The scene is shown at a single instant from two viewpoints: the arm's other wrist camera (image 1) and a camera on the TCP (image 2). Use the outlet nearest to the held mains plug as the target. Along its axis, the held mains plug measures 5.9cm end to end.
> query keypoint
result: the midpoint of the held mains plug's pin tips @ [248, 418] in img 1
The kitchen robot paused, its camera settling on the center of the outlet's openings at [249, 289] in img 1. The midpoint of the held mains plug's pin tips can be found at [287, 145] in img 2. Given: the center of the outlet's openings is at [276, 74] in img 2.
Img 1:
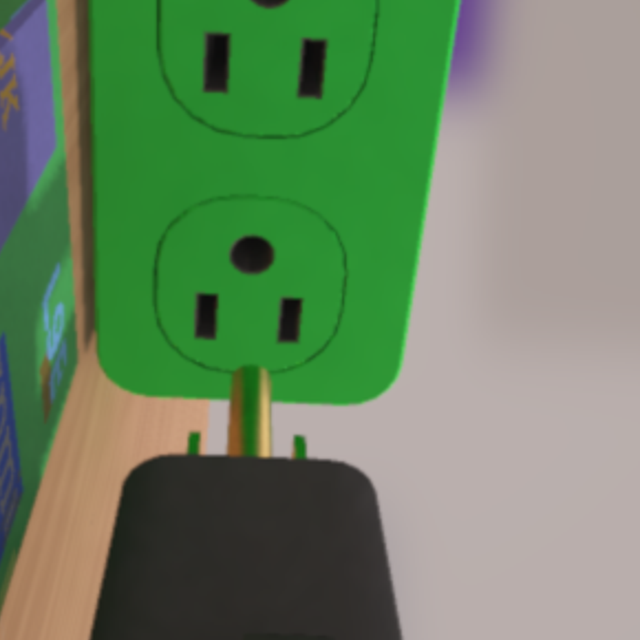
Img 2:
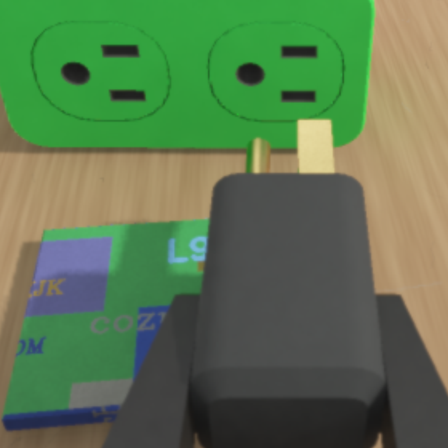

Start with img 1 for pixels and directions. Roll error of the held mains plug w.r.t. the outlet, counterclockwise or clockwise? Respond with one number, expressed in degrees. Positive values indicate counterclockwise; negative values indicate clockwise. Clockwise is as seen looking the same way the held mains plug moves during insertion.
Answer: 0
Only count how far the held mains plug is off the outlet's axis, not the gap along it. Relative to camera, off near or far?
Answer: Far
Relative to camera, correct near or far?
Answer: Near
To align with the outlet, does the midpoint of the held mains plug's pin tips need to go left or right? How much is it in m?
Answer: 0.000 m
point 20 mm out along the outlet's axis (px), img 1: [247, 376]
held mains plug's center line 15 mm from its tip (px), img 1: [246, 520]
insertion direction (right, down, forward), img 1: [-0.01, -0.37, 0.93]
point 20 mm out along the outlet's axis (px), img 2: [274, 132]
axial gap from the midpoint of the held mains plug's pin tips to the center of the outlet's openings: 0.024 m
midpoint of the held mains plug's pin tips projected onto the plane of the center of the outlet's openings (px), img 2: [287, 73]
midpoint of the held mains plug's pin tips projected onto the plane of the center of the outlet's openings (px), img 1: [250, 305]
